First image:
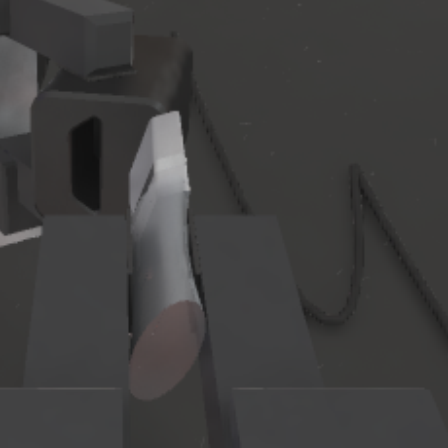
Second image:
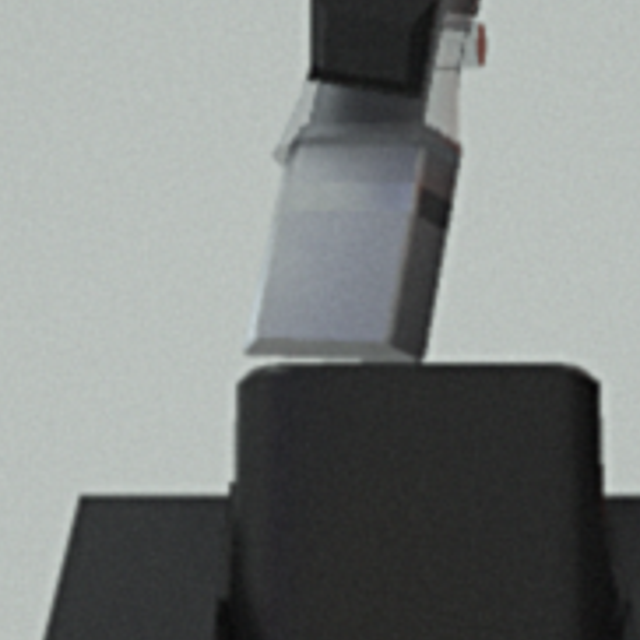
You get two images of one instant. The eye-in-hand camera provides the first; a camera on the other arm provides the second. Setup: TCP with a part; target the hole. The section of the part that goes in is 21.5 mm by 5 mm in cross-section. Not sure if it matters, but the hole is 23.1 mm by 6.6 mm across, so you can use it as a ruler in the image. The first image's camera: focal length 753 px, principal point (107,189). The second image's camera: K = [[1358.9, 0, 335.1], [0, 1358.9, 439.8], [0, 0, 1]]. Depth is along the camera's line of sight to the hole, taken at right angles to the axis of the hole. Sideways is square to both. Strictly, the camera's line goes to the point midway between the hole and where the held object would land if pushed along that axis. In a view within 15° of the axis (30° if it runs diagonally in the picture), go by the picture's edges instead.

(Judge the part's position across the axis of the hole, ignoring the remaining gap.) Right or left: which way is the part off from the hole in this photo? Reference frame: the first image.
It's off to the right.
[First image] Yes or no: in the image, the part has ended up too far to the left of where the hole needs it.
No
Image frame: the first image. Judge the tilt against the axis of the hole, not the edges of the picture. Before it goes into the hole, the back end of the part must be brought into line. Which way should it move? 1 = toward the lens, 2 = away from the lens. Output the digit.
1
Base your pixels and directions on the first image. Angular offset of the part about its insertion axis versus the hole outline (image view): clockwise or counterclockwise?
clockwise
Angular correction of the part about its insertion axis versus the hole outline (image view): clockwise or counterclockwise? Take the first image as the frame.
counterclockwise
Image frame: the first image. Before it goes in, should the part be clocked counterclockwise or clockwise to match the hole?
counterclockwise
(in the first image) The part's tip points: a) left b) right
a
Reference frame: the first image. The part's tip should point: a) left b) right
b
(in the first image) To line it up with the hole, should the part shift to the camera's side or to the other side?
the other side
